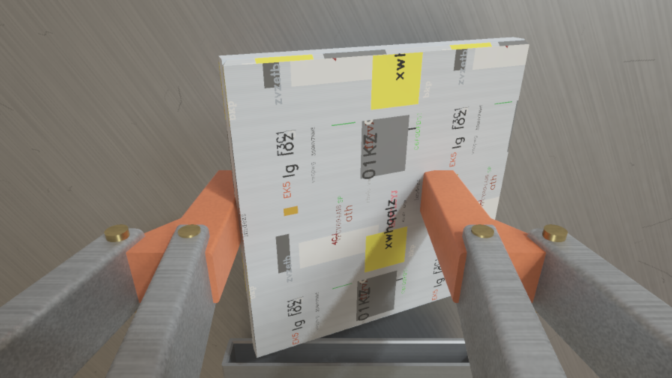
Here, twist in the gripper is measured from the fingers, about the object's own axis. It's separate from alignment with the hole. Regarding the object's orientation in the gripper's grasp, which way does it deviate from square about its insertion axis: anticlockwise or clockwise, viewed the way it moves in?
Anticlockwise
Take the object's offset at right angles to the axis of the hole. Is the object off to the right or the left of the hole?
It's off to the right.
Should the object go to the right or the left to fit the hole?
It should go to the left.
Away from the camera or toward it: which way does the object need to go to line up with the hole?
toward
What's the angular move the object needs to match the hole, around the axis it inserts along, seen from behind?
23.0 degrees clockwise
